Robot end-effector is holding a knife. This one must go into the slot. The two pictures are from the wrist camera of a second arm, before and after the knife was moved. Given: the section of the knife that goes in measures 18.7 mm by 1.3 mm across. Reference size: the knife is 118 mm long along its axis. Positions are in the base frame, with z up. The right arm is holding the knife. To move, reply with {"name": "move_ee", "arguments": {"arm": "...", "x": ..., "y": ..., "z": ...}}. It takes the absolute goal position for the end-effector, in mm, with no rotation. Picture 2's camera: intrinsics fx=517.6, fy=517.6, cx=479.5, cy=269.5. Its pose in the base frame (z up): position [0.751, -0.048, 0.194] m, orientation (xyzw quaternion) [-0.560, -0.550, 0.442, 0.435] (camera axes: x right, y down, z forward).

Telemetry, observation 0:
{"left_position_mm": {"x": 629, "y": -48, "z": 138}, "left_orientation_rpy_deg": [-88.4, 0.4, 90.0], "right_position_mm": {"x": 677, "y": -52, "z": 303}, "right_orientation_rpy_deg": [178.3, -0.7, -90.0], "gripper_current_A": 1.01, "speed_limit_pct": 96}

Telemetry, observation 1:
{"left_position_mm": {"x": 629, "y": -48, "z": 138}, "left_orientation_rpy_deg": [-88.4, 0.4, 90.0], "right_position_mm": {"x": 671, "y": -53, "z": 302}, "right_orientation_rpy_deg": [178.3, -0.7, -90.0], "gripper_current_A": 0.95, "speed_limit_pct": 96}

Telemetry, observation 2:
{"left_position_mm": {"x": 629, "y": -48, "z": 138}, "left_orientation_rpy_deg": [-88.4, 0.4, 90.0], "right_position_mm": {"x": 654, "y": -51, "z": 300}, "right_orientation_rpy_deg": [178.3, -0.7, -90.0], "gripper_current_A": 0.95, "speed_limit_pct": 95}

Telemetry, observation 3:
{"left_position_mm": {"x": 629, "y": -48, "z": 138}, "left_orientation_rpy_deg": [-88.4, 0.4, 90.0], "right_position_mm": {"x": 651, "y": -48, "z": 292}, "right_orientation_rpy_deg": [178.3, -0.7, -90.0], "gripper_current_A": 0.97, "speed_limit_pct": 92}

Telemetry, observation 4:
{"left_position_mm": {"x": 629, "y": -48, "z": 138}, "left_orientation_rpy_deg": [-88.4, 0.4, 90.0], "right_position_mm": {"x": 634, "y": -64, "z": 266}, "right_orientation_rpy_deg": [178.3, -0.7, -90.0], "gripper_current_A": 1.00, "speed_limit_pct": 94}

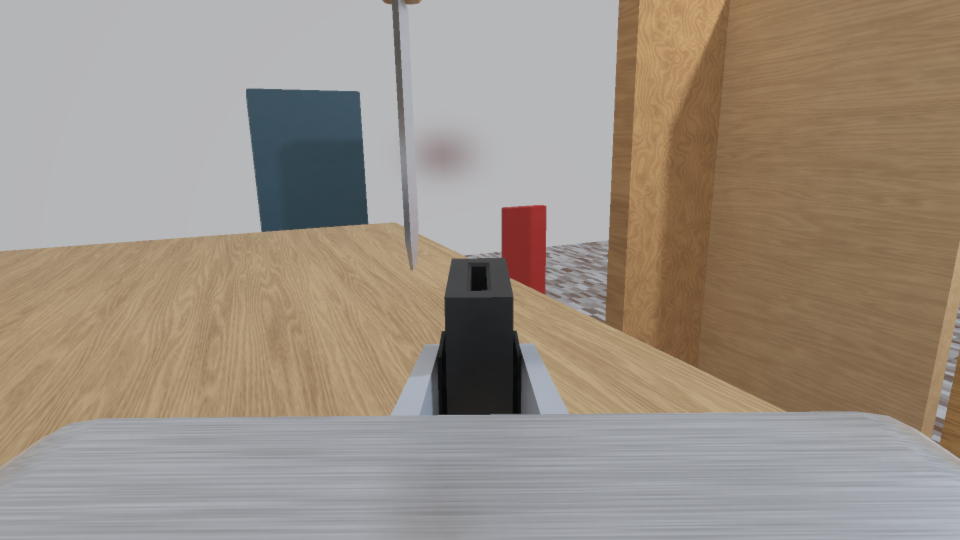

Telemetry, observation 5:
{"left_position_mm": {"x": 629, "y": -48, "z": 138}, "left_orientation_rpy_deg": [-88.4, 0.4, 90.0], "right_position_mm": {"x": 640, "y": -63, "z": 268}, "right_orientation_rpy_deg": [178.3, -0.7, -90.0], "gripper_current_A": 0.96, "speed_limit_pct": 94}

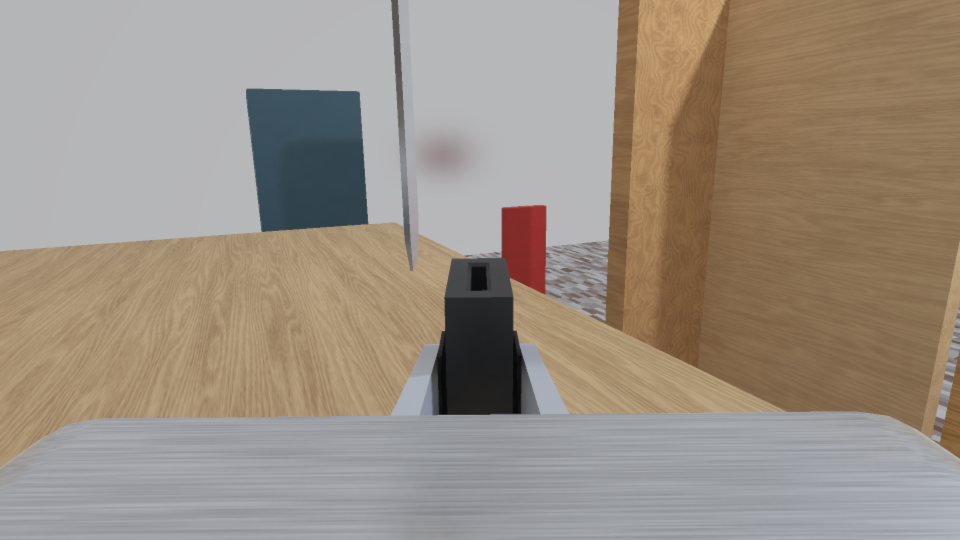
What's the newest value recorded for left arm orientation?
[-88.4, 0.4, 90.0]

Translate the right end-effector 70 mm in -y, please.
{"name": "move_ee", "arguments": {"arm": "right", "x": 640, "y": -133, "z": 268}}
